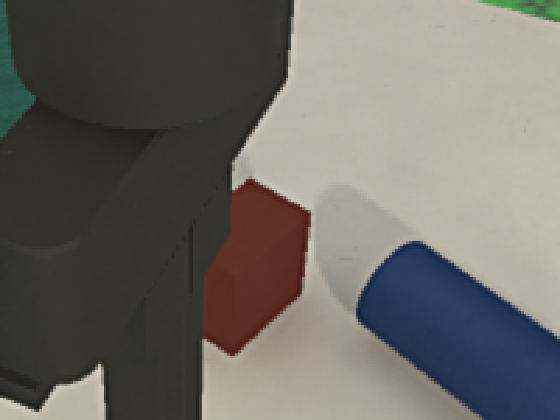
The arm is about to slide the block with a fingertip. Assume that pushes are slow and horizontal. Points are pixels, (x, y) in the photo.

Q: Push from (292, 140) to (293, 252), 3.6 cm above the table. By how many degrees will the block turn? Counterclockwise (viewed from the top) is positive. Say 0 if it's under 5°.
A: -34

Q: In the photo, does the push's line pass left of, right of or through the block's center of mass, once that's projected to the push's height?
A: Right of it

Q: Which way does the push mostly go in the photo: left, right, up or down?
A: down
